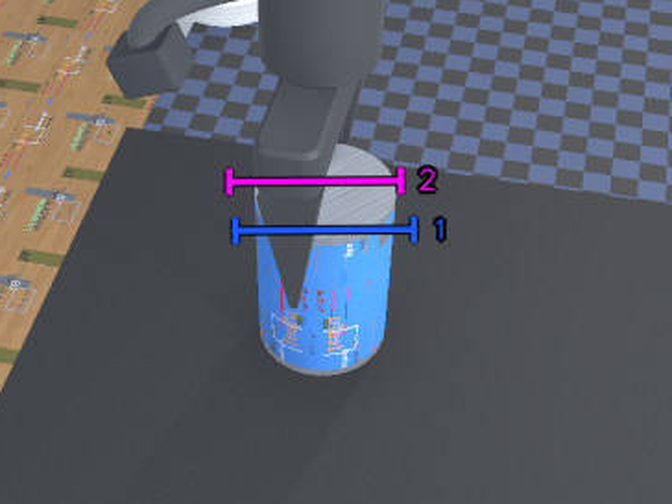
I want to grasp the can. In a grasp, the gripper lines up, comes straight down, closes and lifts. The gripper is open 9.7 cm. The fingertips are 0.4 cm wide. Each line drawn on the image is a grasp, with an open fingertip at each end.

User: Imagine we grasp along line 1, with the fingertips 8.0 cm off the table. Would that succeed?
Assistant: Yes
